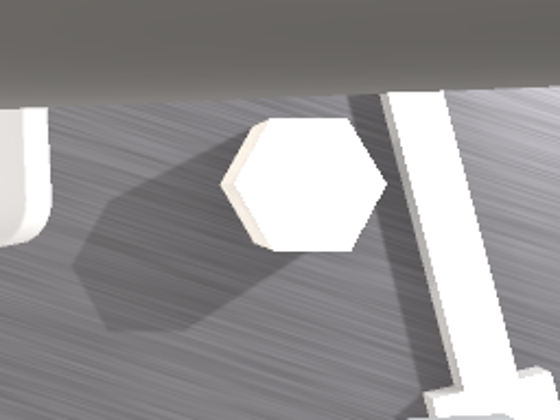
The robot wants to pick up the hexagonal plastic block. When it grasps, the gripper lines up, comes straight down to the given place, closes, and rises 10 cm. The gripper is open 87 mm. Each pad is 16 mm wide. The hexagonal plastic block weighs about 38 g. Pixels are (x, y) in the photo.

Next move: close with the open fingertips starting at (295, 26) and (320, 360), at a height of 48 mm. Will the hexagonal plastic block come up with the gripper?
No
